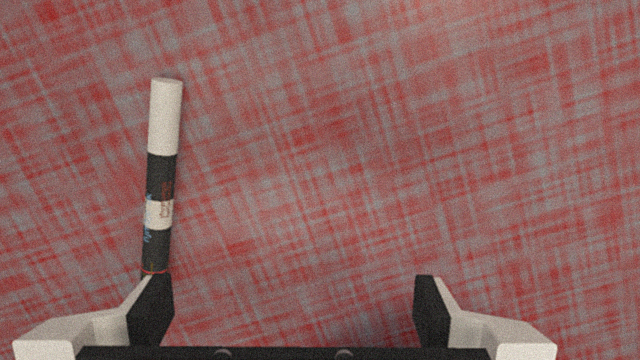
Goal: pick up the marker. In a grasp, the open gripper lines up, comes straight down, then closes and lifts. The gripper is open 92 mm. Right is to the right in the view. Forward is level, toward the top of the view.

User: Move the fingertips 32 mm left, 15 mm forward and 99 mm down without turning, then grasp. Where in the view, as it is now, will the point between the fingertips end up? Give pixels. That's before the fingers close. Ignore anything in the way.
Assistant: [247, 177]

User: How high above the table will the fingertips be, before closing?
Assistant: 11 mm

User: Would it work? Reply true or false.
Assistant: false

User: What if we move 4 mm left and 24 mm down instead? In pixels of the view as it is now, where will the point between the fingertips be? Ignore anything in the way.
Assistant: [287, 263]

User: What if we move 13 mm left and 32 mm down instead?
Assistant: [268, 255]
